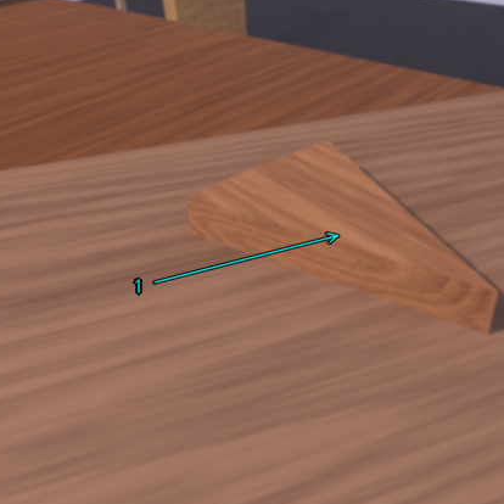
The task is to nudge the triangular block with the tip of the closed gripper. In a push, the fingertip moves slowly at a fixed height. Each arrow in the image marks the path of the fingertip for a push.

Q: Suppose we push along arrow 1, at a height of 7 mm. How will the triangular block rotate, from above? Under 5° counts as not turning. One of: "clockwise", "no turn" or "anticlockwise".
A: anticlockwise
